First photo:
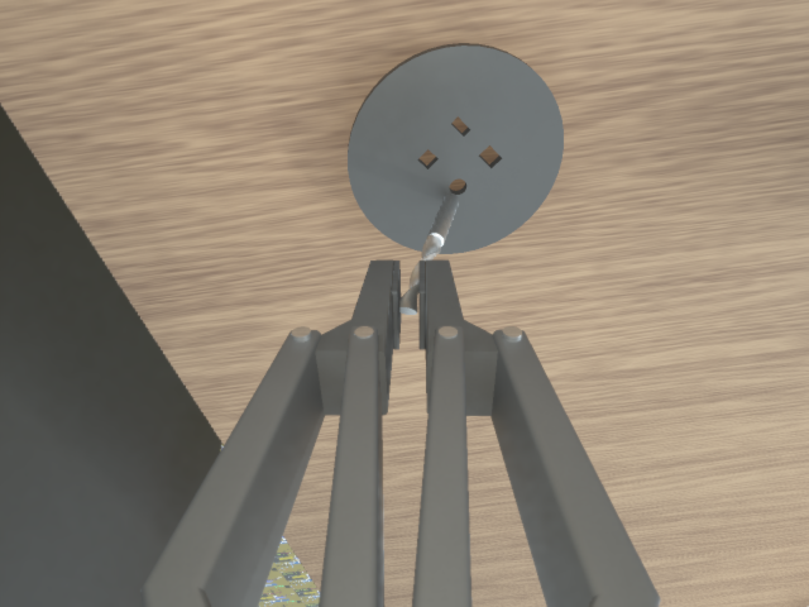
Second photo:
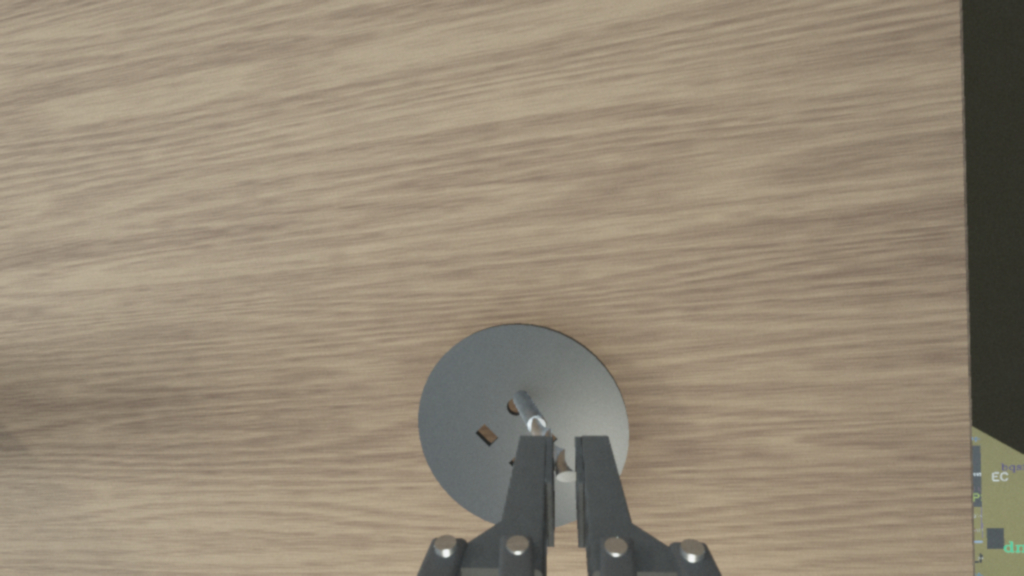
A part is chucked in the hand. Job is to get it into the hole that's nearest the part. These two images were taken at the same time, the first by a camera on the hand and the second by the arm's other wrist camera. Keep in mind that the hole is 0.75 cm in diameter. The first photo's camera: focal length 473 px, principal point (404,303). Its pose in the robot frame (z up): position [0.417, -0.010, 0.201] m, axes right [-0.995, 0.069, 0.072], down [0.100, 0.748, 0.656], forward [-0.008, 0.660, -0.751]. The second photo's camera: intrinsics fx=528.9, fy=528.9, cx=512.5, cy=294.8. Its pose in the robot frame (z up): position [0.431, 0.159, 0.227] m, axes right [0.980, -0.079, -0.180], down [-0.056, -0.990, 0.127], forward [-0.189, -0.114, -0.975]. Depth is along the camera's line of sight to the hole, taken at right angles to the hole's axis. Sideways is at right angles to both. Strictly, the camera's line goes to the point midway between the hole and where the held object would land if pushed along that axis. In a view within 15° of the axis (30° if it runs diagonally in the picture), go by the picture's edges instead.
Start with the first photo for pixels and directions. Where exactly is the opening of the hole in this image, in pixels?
(458,187)
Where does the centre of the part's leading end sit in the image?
(451,199)
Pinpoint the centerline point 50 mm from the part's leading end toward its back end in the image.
(423,268)
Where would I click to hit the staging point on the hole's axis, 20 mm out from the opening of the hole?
(466,210)
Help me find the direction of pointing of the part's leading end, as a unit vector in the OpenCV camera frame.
[0.27, -0.65, 0.71]
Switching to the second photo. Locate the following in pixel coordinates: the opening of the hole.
(515,407)
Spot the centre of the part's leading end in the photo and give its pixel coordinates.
(520,398)
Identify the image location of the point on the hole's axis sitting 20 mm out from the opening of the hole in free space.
(506,424)
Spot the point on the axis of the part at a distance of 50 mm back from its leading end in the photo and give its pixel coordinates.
(549,444)
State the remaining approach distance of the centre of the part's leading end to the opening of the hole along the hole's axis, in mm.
2.2 mm
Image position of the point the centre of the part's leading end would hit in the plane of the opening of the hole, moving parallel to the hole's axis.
(521,396)
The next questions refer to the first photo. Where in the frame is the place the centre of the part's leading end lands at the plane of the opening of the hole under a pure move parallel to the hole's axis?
(451,197)
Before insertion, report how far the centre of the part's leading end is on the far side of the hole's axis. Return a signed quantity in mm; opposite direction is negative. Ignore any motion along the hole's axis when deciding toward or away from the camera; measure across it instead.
+3.6
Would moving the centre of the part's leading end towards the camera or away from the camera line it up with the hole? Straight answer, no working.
Towards
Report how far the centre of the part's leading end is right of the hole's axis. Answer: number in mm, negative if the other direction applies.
-4.1
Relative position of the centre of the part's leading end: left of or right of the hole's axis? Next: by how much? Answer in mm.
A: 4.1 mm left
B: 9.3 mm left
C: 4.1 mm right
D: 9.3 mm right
A
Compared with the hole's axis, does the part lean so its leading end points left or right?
Right
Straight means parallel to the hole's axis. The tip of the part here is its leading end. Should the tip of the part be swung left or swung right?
It should be swung left.
